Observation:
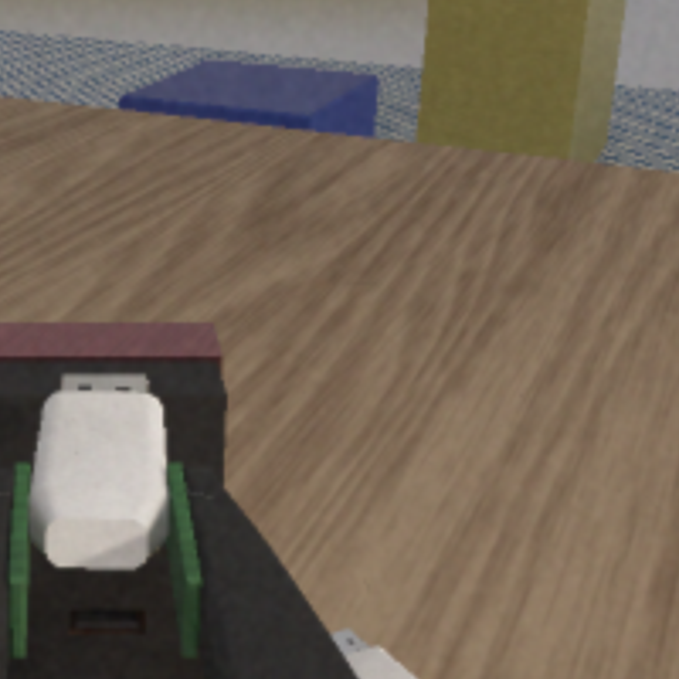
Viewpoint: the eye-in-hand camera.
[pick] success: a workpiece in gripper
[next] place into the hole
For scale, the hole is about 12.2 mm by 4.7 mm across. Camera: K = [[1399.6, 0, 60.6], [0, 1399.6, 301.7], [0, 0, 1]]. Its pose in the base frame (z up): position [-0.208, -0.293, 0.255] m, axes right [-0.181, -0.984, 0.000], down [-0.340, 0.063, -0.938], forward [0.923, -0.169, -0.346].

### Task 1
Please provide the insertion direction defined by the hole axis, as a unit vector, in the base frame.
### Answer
[0.98, -0.18, 0.00]

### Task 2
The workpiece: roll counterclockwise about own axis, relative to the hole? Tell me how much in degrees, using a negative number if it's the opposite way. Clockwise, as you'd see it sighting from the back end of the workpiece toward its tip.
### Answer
0

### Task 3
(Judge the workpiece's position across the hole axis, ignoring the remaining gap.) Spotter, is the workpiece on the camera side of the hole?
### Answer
Yes

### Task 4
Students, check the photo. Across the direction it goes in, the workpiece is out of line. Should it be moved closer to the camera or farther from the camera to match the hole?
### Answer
Farther

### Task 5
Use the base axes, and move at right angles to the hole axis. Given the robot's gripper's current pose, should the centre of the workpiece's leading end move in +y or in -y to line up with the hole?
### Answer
-y

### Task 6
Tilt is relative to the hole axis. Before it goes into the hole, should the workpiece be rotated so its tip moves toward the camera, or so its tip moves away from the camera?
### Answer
It should be rotated so its tip moves toward the camera.

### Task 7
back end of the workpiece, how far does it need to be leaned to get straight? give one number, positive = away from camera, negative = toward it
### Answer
+3°

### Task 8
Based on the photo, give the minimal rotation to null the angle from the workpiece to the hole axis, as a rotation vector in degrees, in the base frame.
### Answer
[-1, -3, 3]

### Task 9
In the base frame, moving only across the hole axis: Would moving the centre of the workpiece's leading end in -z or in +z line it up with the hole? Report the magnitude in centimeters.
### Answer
-z, 4.49 cm

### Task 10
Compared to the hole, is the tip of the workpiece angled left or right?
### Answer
Right.

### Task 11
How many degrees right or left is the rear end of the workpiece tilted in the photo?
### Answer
2° left.

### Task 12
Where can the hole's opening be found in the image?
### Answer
(107,622)

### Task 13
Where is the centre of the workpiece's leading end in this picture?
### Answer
(104,389)

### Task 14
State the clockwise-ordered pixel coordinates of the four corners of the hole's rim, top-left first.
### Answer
(69,609), (145,609), (145,635), (68,635)

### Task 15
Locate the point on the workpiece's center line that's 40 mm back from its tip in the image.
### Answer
(98,512)

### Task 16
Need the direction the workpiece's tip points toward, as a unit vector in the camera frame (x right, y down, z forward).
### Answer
[0.05, -0.29, 0.95]

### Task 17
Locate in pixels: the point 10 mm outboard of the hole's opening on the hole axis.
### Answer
(109,659)

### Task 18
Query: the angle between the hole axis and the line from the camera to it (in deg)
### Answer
33 degrees

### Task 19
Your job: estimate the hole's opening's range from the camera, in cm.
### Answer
23.0 cm

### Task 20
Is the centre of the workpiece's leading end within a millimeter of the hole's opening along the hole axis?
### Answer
no

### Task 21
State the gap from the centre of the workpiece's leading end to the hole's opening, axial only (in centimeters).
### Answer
0.93 cm

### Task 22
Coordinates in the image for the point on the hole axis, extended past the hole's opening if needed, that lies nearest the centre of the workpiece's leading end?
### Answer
(109,656)

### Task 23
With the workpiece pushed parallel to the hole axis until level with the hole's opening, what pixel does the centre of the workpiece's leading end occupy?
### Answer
(102,363)

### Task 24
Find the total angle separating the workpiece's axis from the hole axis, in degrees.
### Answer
4 degrees
